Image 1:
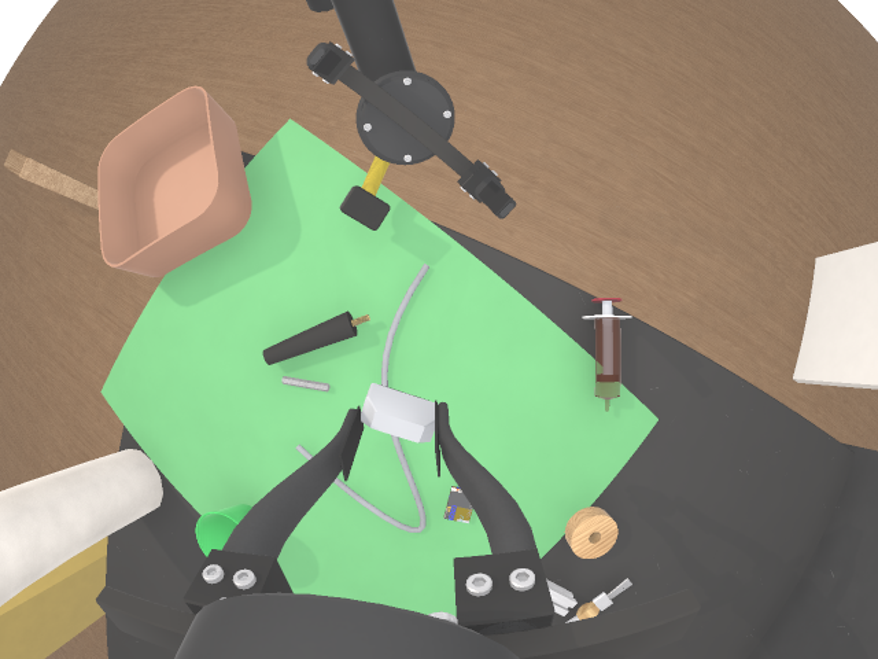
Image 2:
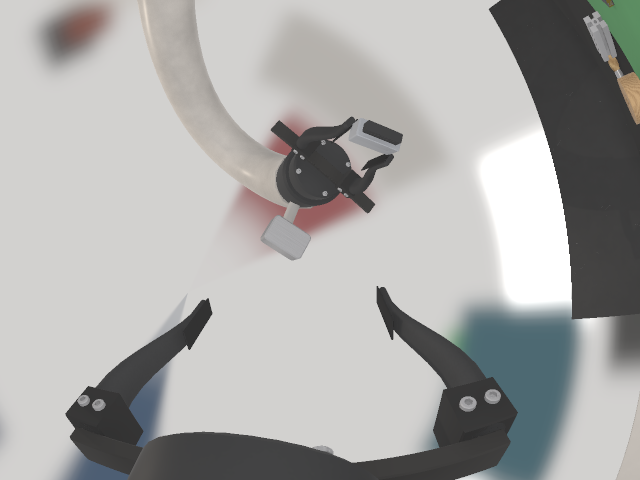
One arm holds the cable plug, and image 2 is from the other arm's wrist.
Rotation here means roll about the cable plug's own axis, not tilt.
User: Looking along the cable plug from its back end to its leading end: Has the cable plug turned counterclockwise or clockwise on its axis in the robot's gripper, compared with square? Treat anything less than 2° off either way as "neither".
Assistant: clockwise
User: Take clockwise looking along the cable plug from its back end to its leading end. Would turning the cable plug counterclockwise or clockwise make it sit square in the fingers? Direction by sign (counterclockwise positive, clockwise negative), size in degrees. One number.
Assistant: 24.5
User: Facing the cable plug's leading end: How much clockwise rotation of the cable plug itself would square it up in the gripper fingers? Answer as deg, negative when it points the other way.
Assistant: 24.5
